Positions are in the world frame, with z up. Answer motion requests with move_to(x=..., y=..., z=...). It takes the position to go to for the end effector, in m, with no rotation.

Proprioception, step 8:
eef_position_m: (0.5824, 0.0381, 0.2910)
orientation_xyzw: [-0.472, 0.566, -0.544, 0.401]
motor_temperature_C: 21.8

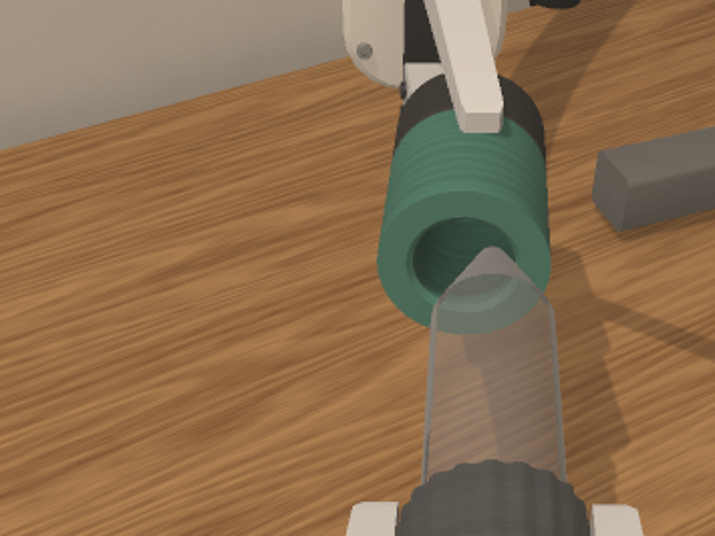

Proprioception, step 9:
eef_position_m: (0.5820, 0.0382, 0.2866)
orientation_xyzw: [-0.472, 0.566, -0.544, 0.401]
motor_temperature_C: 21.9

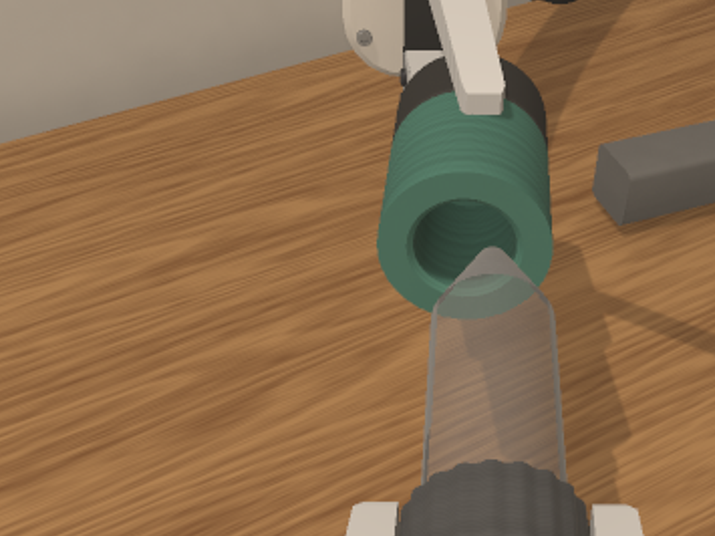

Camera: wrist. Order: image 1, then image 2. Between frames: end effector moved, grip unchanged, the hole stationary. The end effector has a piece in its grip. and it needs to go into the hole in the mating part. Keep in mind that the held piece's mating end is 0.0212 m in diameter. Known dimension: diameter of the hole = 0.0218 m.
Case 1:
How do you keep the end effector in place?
move_to(x=0.5820, y=0.0382, z=0.2866)
